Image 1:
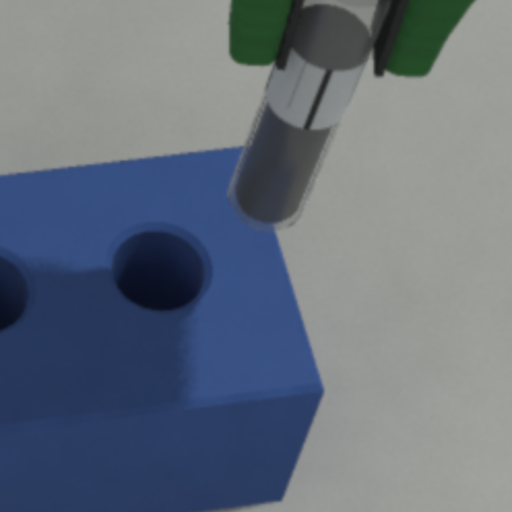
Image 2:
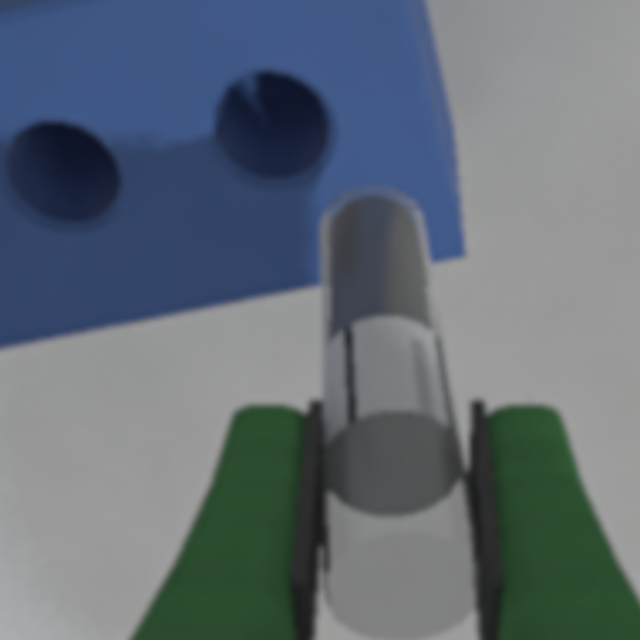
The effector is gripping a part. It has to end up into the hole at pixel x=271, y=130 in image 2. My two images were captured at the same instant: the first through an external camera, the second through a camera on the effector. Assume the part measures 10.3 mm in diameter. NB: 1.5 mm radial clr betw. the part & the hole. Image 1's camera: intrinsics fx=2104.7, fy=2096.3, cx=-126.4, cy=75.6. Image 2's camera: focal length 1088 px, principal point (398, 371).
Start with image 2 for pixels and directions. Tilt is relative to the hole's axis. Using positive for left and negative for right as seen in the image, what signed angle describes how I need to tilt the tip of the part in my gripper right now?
-3°
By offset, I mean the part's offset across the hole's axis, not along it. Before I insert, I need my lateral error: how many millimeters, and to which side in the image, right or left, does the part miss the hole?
12 mm, right
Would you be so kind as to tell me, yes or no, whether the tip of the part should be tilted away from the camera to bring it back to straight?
No
